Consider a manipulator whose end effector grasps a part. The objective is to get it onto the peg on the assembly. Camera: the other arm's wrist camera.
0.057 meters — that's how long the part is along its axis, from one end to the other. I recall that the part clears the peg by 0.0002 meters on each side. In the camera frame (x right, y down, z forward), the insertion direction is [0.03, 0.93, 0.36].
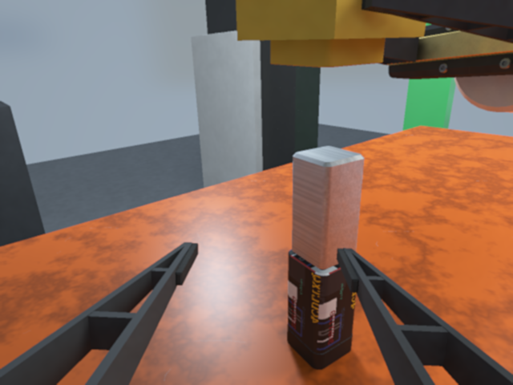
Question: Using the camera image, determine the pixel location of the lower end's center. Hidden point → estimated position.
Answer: [325, 63]
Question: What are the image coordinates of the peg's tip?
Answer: [328, 153]
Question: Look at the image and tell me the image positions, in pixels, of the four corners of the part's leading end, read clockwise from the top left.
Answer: [268, 64], [323, 60], [384, 62], [327, 67]
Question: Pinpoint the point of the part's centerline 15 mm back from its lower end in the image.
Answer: [327, 24]
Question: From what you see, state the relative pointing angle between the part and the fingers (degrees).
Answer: 96
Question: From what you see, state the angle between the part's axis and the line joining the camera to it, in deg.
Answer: 86
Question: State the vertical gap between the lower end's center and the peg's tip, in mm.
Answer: 38
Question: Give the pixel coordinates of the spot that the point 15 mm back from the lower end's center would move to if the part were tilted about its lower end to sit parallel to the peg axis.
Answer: [326, 24]
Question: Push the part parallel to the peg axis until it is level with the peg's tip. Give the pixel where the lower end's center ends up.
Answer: [321, 150]
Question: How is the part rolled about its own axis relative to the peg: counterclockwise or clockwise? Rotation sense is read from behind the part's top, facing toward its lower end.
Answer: counterclockwise
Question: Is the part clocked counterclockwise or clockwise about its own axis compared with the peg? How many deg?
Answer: 3 degrees counterclockwise
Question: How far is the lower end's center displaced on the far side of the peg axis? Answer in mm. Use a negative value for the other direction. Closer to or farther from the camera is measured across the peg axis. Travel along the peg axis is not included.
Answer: 5
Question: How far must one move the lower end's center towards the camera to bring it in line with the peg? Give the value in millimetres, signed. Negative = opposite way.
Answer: 5
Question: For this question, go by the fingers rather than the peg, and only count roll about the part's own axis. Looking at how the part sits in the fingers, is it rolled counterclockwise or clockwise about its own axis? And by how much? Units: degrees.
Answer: 11 degrees counterclockwise
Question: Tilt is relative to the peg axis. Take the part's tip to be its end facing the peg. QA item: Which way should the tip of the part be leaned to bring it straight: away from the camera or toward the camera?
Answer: The tip should be leaned 3° toward the camera.
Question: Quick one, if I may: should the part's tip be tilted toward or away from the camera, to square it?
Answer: Toward
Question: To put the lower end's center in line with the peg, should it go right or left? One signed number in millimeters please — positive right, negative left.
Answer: 3
